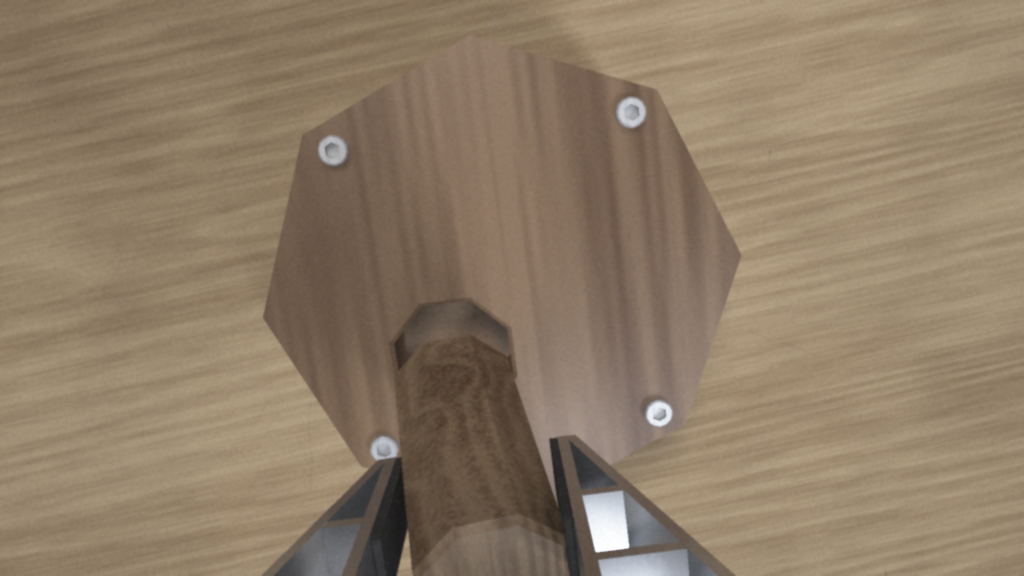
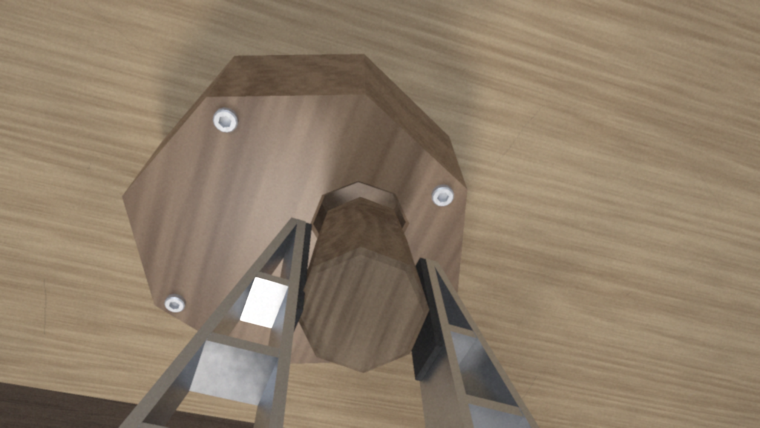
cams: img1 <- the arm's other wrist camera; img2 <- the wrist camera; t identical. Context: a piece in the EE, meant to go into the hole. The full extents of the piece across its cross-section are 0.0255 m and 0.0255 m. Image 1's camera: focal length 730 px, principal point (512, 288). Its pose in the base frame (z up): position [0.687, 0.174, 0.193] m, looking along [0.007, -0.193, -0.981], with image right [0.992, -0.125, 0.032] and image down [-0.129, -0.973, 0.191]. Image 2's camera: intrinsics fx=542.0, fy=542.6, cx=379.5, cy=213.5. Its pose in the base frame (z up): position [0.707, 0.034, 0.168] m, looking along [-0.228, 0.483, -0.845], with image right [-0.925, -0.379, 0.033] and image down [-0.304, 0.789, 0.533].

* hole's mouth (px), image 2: (359, 224)
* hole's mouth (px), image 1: (453, 359)
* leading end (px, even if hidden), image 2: (361, 240)
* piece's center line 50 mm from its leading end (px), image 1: (489, 552)
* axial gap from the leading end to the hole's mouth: 11.5 mm
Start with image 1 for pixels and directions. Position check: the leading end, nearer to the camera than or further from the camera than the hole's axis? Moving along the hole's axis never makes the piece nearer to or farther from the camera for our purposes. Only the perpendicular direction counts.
further
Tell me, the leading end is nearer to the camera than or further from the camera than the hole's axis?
further
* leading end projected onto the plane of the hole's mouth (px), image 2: (361, 219)
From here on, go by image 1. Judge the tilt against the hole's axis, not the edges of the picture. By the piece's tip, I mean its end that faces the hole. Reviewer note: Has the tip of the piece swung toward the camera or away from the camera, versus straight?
The tip has swung 15.7° toward the camera.
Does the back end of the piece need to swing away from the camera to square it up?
No
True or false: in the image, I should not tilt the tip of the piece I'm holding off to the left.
True
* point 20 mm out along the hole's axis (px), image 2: (359, 262)
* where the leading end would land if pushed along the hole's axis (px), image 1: (455, 367)
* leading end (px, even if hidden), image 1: (453, 382)
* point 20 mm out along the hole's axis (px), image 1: (449, 386)
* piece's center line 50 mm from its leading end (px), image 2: (362, 302)
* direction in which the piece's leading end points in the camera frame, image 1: [-0.19, -0.47, 0.86]
